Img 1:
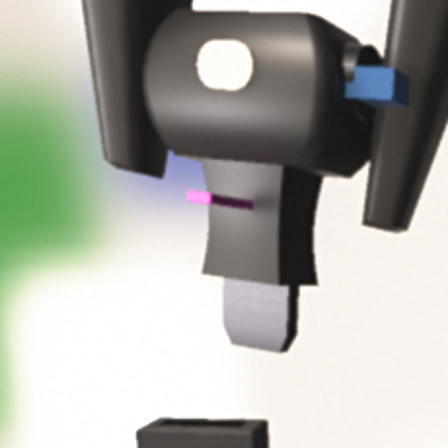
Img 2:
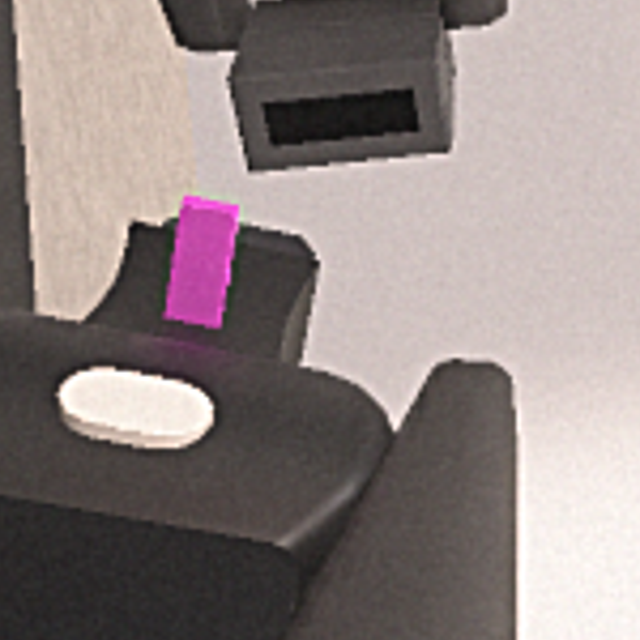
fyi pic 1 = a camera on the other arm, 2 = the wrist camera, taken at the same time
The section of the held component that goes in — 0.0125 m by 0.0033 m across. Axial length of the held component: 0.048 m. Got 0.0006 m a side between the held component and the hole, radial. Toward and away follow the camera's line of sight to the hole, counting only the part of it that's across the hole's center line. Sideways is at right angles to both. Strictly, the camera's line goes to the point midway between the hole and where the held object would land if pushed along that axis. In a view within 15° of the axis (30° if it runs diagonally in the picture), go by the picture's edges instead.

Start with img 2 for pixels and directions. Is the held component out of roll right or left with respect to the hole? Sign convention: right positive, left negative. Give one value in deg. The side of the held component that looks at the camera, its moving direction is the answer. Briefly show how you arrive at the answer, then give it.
Across its tip, its midline runs from [189, 224] to [300, 248]
Matched to the hole, that would run from [190, 240] to [300, 232]
So it's rolled about 20° right
Final answer: 20

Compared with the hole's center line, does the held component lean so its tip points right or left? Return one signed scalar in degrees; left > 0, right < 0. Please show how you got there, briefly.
Tip at [245, 236]
30 mm back along its center line: [159, 432]
If it were straight, that would be at [194, 419]
The difference has a component of 32.4 px left
At about 14.86 px/mm, that's 32.4 / 14.86 = 2.2 mm
Its back end leans asin(2.2 / 30) = 4° that way, so its tip points right
Final answer: -4

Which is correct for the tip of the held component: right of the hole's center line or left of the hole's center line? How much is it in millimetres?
Left, 5.7 mm

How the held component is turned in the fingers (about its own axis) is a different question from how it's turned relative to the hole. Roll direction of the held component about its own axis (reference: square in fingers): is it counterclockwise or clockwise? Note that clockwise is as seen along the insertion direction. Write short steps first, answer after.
Across its tip, its midline runs from [189, 224] to [300, 248]
Square in the fingers, that would run from [189, 237] to [300, 235]
So it's rolled about 16° clockwise
Final answer: Clockwise

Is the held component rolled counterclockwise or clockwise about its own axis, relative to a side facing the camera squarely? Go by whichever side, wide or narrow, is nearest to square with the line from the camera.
Counterclockwise

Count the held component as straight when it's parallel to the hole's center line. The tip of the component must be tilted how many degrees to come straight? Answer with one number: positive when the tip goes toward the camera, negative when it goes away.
-3°

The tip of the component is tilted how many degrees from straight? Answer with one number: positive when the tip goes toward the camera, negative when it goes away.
+3°

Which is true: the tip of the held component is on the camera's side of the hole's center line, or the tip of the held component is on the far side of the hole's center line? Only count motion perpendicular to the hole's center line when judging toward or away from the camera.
Far side

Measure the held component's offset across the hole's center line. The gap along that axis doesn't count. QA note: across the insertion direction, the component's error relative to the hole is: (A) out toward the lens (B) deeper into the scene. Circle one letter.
B
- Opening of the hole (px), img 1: [203, 423]
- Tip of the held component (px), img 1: [259, 348]
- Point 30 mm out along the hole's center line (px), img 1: [185, 231]
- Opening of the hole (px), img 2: [342, 117]
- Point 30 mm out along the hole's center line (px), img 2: [314, 264]
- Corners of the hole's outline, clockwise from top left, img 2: [261, 102], [413, 87], [420, 131], [270, 147]
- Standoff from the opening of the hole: 11.7 mm
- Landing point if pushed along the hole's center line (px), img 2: [260, 181]
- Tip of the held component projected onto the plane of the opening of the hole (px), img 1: [263, 417]

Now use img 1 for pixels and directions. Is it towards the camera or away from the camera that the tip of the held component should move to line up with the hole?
Towards
